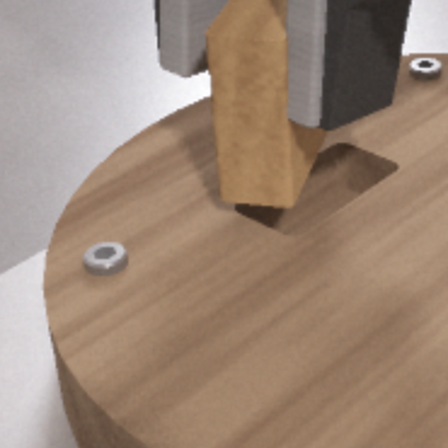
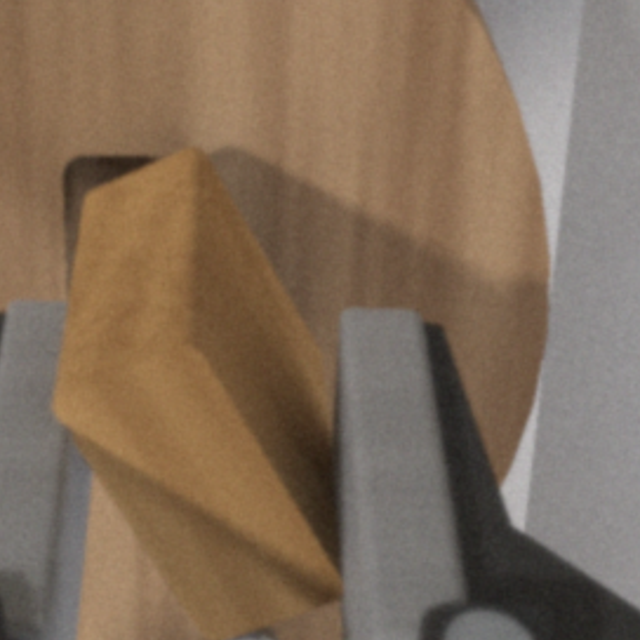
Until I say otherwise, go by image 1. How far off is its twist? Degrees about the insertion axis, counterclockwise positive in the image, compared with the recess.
+28
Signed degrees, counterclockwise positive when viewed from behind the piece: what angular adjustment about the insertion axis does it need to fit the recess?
-28
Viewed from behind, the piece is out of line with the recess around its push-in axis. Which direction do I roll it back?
Clockwise
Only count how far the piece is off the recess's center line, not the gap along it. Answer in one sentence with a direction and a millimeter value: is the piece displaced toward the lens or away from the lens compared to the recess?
It is displaced 1.4 mm away from the lens.
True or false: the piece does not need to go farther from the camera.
True
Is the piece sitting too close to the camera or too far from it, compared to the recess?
Too far
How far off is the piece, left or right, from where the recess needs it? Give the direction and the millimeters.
5.8 mm left
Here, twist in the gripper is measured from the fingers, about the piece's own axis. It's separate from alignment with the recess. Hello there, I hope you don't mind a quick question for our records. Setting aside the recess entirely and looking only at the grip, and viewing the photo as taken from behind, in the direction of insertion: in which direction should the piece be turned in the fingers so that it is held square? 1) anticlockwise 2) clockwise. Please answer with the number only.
2
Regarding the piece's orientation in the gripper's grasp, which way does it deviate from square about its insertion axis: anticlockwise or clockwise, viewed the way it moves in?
Anticlockwise
